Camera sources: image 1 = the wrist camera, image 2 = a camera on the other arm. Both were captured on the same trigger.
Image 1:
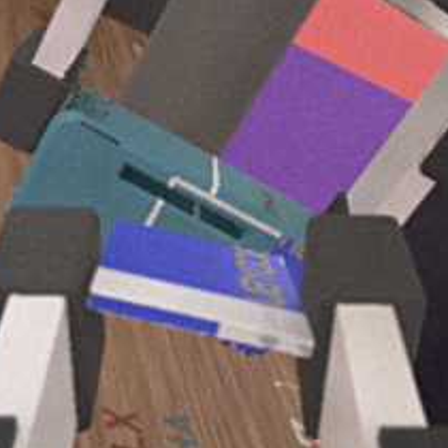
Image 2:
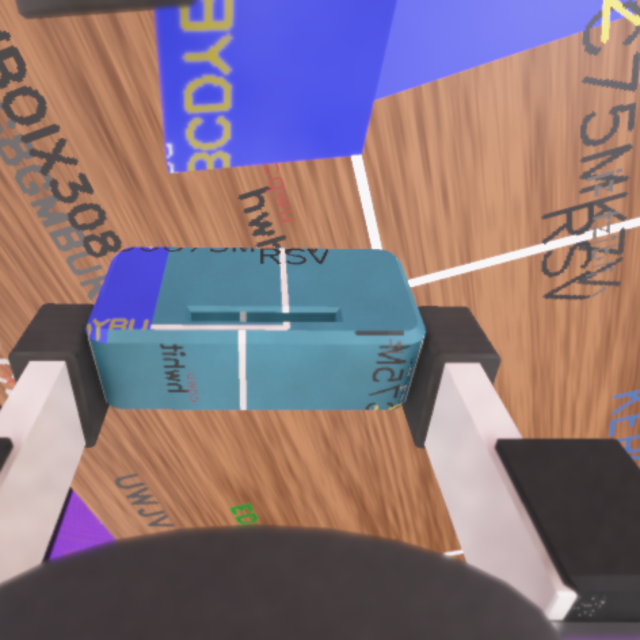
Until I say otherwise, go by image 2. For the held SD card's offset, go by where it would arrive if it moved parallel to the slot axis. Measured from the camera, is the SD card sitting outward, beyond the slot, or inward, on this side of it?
Inward

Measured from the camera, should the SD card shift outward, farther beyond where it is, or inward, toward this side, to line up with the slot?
Outward

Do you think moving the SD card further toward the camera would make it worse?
Yes

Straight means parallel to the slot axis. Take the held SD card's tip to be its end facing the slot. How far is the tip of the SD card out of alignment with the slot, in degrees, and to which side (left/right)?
3.1 degrees, left

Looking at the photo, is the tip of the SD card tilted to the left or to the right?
To the left.

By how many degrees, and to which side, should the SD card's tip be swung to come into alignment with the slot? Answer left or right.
3.1 degrees, right

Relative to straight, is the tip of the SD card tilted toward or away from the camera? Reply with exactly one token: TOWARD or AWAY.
AWAY

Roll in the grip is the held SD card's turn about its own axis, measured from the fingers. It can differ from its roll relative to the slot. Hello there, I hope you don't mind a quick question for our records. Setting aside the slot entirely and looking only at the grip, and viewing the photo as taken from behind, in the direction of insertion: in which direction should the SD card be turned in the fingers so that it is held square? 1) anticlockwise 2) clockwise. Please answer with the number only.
1

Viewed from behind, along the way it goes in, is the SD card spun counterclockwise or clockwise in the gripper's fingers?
clockwise

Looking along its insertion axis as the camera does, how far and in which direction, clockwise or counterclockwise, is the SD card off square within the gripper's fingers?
It's 12.4° clockwise off square in the fingers.

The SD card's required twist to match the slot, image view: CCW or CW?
CW
